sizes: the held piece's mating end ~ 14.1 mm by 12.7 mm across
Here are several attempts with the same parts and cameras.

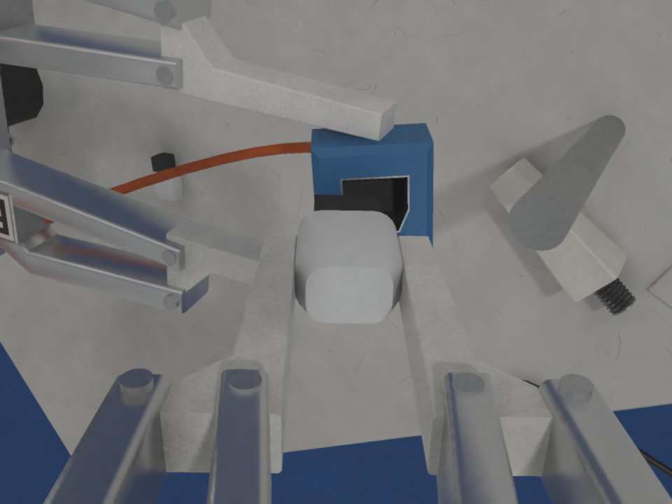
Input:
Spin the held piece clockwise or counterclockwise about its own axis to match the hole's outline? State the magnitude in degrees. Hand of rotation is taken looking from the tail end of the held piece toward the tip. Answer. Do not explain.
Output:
Counterclockwise, 4°
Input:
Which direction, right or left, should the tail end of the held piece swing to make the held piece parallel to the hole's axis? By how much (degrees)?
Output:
0°
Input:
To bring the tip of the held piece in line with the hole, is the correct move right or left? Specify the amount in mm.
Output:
Right, 7.2 mm
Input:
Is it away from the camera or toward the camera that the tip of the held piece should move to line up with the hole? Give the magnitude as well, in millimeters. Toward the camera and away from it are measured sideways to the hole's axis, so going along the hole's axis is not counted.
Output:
Toward, 2.4 mm
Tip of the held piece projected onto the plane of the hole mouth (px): (345, 218)
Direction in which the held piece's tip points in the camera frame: [0.00, -0.44, 0.90]
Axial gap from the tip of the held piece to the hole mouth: 1.2 mm

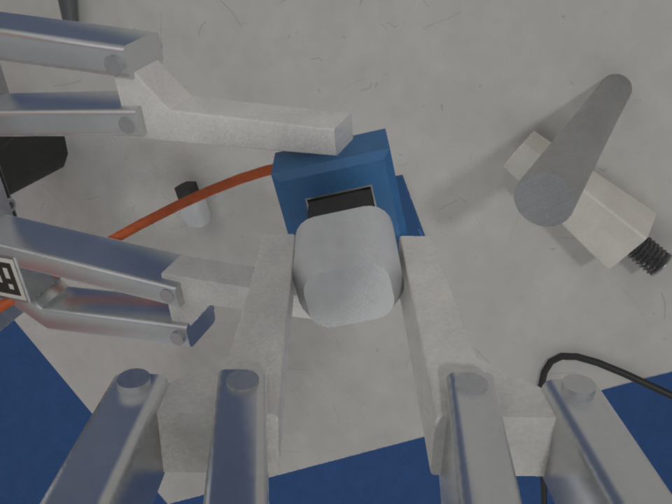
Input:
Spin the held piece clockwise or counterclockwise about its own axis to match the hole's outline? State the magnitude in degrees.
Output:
0°
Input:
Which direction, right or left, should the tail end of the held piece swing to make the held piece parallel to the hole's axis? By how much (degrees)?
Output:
0°
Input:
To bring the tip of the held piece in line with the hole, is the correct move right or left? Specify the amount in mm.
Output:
Left, 0.1 mm
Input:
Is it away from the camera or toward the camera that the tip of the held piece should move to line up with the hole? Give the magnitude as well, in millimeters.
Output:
Away, 0.1 mm
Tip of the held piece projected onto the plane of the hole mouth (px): (345, 218)
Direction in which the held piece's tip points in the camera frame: [0.00, -0.45, 0.89]
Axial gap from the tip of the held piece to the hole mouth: 1.0 mm

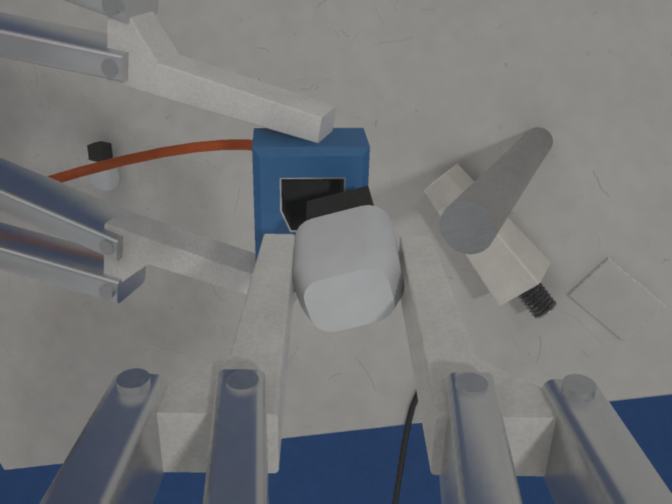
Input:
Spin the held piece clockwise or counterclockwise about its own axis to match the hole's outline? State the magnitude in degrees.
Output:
Clockwise, 17°
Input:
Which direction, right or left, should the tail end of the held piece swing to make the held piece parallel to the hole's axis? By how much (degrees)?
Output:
Right, 4°
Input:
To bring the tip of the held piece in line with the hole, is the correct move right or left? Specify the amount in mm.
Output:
Left, 6.9 mm
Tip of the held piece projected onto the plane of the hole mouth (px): (342, 202)
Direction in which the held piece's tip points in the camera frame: [-0.01, -0.50, 0.87]
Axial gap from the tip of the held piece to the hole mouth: 8.3 mm

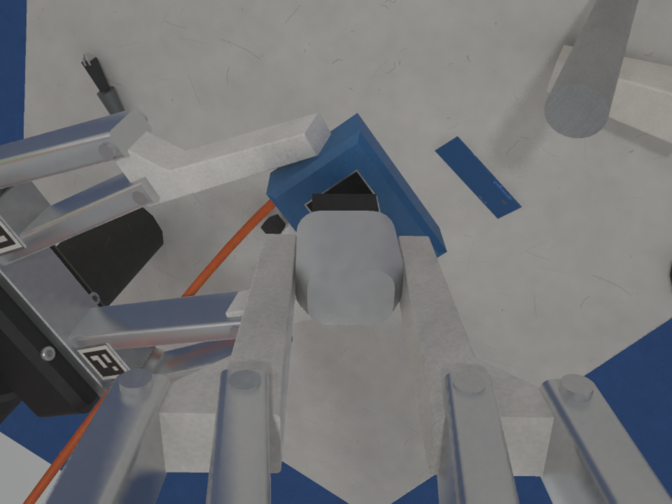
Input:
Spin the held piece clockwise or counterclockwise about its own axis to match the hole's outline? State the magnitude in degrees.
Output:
Counterclockwise, 37°
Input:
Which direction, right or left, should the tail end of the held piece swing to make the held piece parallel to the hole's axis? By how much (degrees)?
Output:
Left, 1°
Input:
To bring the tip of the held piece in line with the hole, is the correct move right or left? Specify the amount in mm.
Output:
Right, 1.0 mm
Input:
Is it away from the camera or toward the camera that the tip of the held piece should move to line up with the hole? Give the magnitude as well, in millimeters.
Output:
Away, 1.5 mm
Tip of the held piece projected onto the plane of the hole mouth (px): (342, 203)
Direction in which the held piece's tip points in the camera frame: [-0.03, -0.47, 0.88]
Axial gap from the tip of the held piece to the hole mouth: 8.9 mm
